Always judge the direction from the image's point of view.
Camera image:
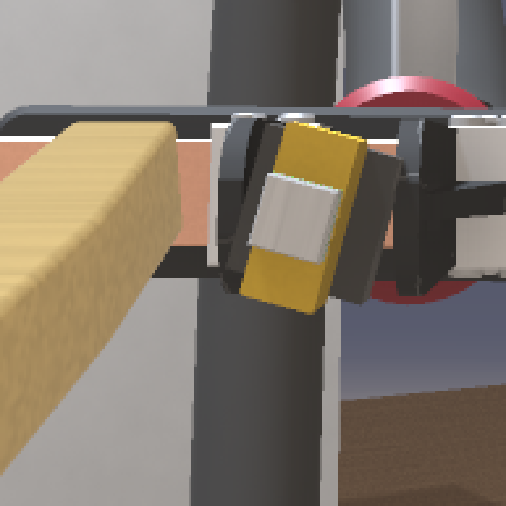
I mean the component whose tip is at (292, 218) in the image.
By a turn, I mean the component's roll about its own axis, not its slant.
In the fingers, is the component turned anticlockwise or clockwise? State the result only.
Clockwise
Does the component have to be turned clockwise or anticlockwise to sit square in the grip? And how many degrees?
14.3° anticlockwise
